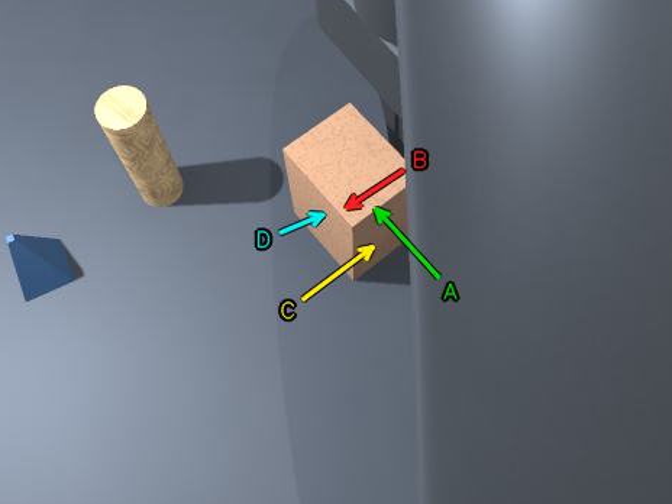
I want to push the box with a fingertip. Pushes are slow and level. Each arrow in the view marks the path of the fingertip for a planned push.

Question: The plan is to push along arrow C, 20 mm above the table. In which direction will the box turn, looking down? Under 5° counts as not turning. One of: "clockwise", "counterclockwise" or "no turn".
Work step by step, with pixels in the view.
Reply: The push goes from [303, 298] to [372, 247].
In the view, it goes mostly right.
The center of mass is at [351, 195]. Projected to the push's height, it's at [352, 212].
The push's line passes below the center of mass.
Pushing right, below the center of mass, turns it counterclockwise.
Answer: counterclockwise
